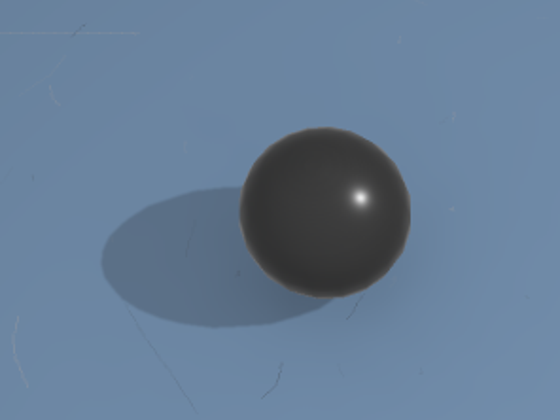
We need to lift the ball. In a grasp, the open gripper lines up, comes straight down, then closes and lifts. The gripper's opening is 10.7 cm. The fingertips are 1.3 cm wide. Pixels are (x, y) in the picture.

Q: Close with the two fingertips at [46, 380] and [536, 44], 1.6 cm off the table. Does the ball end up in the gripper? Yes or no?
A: Yes
